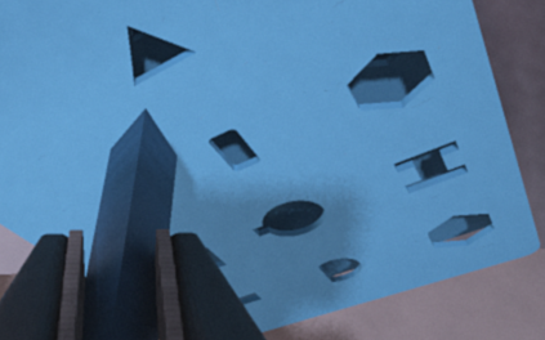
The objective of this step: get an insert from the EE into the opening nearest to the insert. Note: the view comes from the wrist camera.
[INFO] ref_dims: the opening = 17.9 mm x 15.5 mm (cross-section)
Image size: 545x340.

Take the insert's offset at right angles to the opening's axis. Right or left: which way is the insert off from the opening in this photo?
It's off to the left.
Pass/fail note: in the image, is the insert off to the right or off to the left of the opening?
Off to the left
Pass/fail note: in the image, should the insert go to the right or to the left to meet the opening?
To the right
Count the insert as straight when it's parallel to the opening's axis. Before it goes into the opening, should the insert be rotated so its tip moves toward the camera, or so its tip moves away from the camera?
It should be rotated so its tip moves toward the camera.
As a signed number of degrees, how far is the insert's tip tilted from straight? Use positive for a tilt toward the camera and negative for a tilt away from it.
-4°
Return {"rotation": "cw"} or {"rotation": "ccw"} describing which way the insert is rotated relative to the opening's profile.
{"rotation": "cw"}
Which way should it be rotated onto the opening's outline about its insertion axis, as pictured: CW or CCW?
CCW
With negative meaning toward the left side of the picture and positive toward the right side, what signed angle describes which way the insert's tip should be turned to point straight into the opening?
-7°
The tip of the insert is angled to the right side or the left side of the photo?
It is angled to the right side.
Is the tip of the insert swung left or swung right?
It's swung right.
